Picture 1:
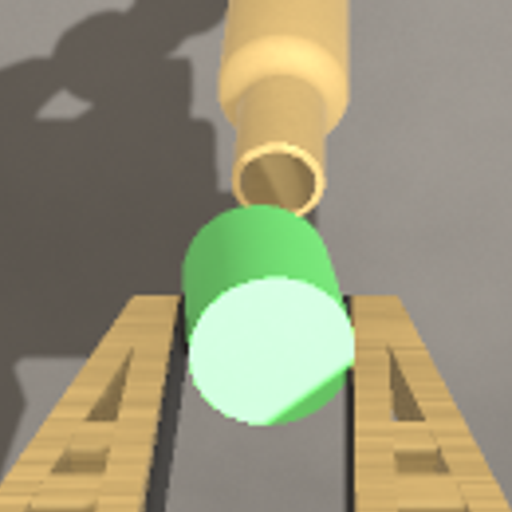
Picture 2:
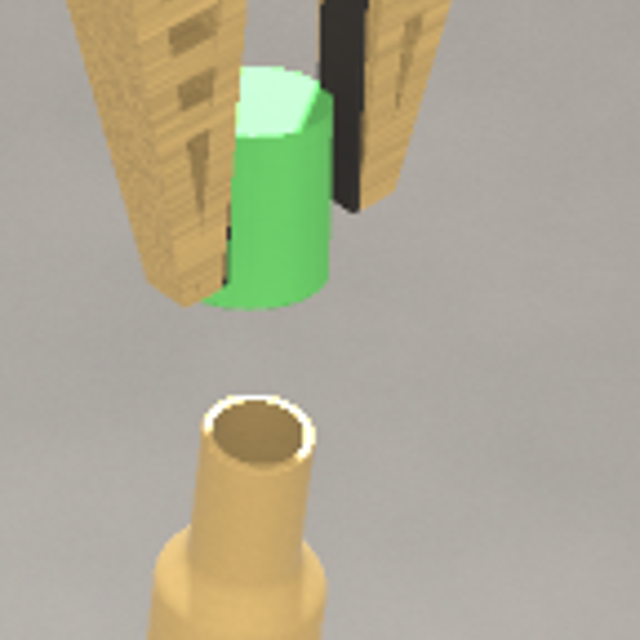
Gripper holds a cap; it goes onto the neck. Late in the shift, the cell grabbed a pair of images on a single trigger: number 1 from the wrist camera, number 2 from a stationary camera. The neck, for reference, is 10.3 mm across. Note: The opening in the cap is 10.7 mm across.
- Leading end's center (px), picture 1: [256, 272]
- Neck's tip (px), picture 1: [277, 183]
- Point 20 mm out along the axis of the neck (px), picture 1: [270, 301]
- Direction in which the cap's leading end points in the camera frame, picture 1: [-0.14, -0.42, 0.90]
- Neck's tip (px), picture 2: [258, 432]
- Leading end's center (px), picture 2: [246, 274]
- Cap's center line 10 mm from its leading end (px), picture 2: [248, 172]
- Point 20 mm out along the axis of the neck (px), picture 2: [278, 269]
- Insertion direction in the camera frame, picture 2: [0.01, 0.77, 0.64]
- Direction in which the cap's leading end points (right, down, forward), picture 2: [0.05, 0.91, 0.41]
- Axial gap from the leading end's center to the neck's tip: 18.4 mm
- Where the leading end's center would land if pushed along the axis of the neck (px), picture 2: [229, 424]
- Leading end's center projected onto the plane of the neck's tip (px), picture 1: [264, 165]
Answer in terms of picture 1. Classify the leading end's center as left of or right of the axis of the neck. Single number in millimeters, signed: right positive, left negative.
-1.6
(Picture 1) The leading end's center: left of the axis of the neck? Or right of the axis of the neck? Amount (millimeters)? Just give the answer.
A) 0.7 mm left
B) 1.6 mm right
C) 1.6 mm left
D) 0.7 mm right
C
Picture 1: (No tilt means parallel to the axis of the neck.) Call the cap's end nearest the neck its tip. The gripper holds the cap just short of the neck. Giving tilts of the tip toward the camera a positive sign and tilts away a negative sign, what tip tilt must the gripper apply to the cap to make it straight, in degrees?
+14.8°
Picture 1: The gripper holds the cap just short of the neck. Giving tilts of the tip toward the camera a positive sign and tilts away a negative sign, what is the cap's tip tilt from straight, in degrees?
-14.8°
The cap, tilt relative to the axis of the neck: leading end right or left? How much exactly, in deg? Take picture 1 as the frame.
6.6° left
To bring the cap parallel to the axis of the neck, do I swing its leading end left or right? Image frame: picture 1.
Right
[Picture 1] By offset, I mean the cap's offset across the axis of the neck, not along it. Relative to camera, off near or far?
Near
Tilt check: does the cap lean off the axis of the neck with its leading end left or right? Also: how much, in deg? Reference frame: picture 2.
5.1° right
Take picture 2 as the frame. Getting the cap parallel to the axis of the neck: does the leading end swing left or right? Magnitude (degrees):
5.1° left
